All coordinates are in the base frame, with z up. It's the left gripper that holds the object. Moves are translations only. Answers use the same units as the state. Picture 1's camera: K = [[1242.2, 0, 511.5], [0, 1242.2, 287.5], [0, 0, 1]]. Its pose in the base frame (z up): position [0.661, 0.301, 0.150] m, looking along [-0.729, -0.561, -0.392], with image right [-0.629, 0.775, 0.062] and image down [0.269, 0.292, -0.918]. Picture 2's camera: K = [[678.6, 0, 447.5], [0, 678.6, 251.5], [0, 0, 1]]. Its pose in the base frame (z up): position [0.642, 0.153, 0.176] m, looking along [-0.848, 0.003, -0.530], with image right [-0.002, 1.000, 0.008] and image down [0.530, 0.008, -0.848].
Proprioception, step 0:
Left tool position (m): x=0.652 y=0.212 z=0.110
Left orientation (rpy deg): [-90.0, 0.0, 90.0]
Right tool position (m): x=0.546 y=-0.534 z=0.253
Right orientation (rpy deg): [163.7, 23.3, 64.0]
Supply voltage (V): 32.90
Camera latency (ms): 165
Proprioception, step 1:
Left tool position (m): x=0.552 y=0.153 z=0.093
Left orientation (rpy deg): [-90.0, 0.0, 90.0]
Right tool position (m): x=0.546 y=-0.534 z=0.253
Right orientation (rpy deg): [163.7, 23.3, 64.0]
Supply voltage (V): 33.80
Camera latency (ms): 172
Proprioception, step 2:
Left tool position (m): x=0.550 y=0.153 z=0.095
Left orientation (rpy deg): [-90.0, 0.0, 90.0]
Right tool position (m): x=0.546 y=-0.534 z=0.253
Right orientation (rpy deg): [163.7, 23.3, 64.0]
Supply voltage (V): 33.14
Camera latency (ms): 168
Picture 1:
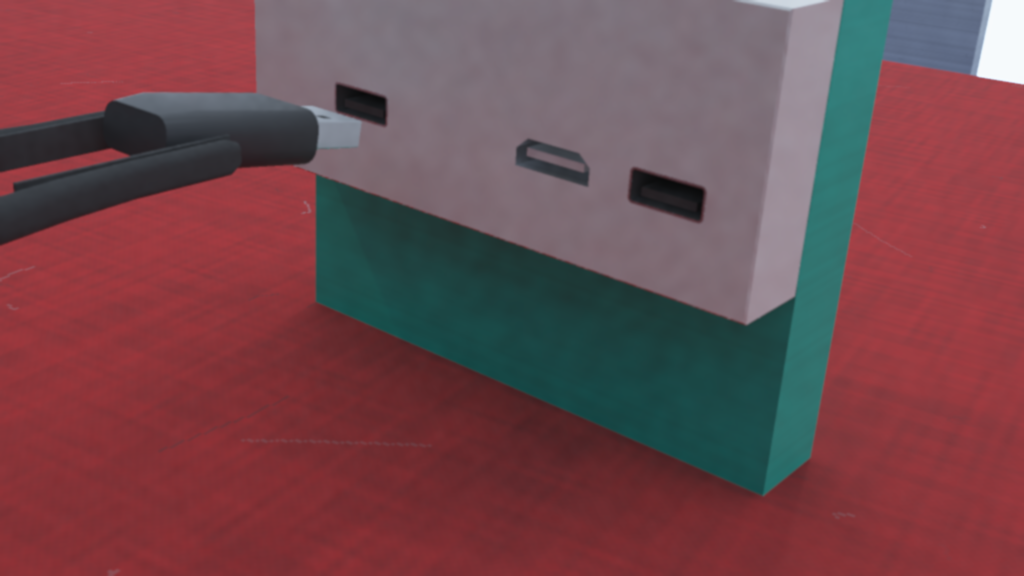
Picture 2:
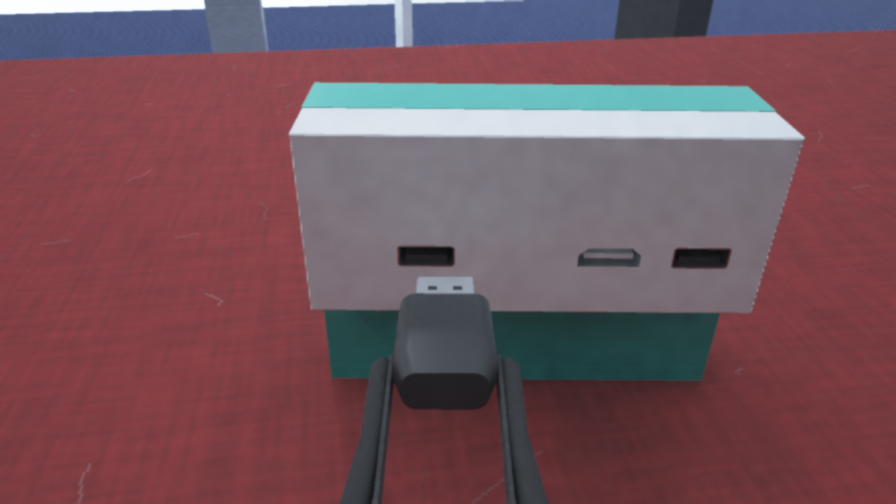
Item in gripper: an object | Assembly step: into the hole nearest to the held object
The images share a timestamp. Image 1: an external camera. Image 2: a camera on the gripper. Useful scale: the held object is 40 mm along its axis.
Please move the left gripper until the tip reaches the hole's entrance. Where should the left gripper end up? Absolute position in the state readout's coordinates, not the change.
x=0.540 y=0.149 z=0.096
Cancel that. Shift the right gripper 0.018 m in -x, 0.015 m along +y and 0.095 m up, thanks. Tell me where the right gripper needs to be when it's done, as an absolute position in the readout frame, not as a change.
x=0.528 y=-0.519 z=0.348
